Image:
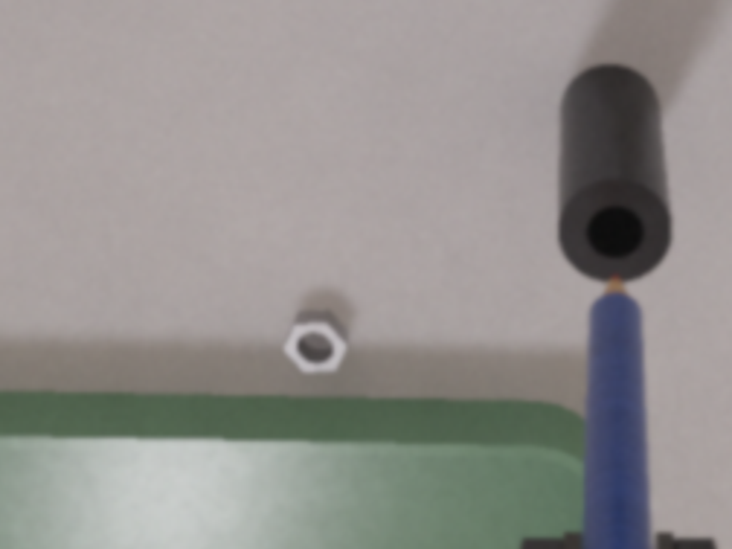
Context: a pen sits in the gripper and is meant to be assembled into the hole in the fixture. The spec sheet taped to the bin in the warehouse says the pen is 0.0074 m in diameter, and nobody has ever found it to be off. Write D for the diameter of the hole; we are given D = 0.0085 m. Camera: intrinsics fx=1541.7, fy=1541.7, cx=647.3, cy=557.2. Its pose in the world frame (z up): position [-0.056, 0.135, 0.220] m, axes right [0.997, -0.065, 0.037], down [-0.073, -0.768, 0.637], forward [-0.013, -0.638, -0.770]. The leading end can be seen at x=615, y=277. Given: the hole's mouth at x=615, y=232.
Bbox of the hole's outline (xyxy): [585, 205, 644, 258]
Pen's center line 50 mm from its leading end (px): x=616, y=462
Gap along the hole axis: 8.2 mm
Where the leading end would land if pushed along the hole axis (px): x=614, y=249
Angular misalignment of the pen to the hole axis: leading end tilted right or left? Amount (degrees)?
Right, 1 degree
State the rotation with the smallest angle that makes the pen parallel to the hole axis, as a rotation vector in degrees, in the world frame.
[5, 1, 0]
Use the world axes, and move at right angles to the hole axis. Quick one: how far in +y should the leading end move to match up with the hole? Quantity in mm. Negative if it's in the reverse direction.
2.6
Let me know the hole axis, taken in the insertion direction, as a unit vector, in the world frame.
[0.00, 0.00, -1.00]
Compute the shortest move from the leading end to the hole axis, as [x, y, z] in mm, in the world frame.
[0.4, 2.6, 0.0]
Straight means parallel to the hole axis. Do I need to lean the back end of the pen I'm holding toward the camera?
No.
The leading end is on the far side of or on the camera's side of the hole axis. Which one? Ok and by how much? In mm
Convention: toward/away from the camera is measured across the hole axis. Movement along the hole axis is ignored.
Far side, 2.6 mm
